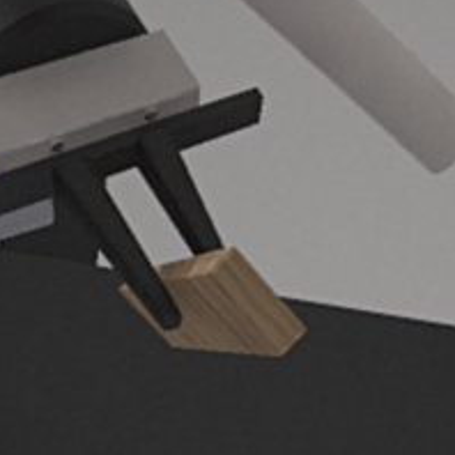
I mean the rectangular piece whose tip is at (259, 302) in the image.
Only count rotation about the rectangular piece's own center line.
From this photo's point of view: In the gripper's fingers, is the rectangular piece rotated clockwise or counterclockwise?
Counterclockwise
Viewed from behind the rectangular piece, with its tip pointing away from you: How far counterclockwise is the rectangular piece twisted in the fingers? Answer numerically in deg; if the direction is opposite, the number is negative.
-20
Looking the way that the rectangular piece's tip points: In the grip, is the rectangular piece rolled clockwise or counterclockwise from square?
Clockwise
